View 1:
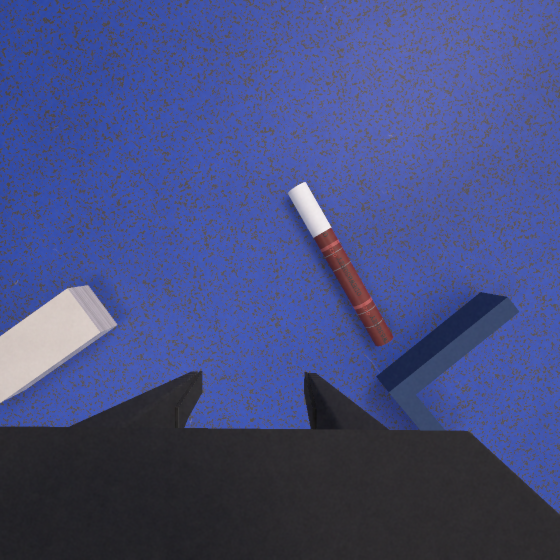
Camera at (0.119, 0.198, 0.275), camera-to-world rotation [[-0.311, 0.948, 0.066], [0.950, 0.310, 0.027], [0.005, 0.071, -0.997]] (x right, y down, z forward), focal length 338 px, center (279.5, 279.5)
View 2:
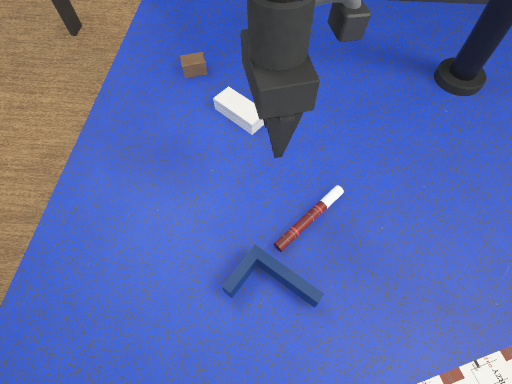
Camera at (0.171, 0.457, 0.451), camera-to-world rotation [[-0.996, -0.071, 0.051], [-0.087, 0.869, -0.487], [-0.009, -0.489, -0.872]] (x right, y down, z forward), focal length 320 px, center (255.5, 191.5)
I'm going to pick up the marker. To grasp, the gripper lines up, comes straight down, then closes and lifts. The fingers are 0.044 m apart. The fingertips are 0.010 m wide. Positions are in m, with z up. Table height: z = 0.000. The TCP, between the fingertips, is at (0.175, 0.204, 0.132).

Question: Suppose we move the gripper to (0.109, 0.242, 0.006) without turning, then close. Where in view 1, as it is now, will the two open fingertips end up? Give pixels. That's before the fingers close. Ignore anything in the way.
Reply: (307, 261) and (362, 261)

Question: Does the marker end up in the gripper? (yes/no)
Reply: yes

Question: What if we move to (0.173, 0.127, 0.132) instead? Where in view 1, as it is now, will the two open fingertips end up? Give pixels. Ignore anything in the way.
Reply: (31, 324) and (134, 325)

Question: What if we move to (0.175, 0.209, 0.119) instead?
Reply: (217, 374) and (311, 375)

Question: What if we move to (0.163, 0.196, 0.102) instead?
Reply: (207, 333) and (292, 334)
